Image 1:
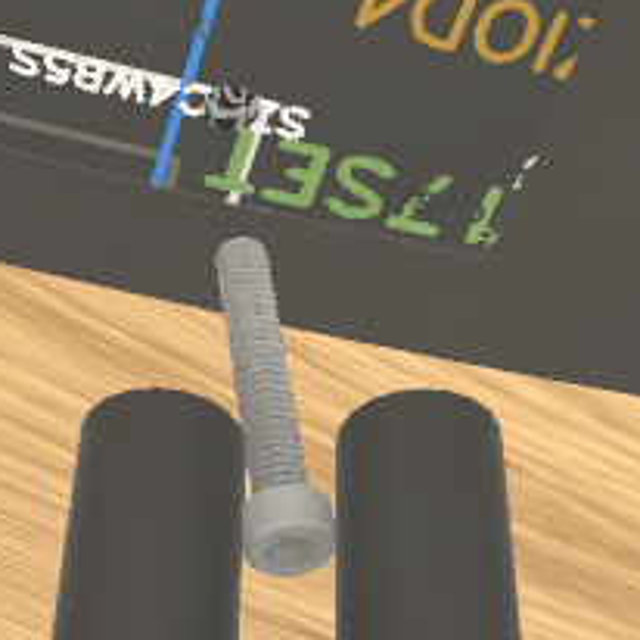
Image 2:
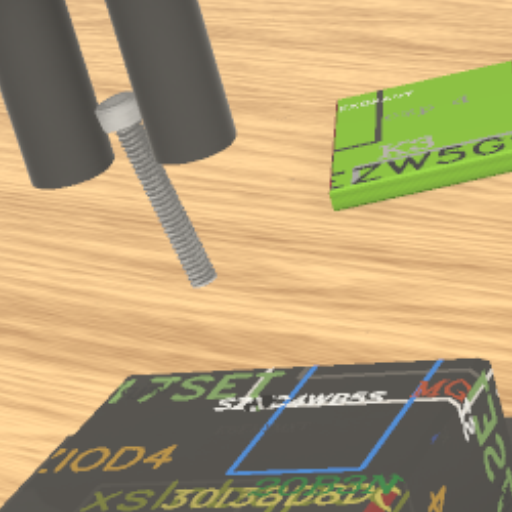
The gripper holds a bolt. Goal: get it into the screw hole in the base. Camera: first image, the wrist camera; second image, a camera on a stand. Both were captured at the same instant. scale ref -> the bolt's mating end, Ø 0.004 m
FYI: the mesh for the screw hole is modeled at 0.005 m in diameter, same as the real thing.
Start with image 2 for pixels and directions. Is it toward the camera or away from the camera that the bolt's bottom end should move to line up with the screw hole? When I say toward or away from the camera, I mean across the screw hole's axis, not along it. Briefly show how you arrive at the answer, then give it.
Image 2: tip at (204, 281), screw hole at (259, 401)
Image 1: tip at (240, 255), screw hole at (231, 110)
Let g be the gap along the axis, d the offset away from image 2's camera, and s the offset to the right in image 2
s ≈ -2.4 mm
In image 2 it looks 18.1 mm out along the axis: 0.91 g + 0.41 d = 18.1
In image 1 it looks 10.9 mm out along the axis: 0.62 g + 0.73 d + 0.28 s = 10.9
Solving: g = 20.6 mm, d = -1.7 mm
=> Away

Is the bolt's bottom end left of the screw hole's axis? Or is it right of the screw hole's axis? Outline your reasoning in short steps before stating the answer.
Tip at (204, 281), screw hole at (259, 401)
Gap along the axis ≈ 20.7 mm
Pushed straight in, it lands at (245, 411)
Its miss has a component of 16.8 px left
Scale that way ≈ 7.1 px/mm
Offset = 16.8 / 7.1 = 2.4 mm
=> Left

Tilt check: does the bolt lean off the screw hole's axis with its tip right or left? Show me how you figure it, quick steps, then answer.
Tip at (204, 281)
20 mm back along its center line: (142, 154)
If it were straight, that would be at (163, 148)
The difference has a component of 22.8 px left
At about 7.51 px/mm, that's 22.8 / 7.51 = 3.0 mm
Its back end leans asin(3.0 / 20) = 9° that way, so its tip points right
=> Right
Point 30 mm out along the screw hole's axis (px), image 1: (212, 365)
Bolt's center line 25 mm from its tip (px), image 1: (284, 512)
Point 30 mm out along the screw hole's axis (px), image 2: (201, 211)
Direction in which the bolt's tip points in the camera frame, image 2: [0.36, 0.83, 0.43]
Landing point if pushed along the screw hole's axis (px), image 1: (251, 89)
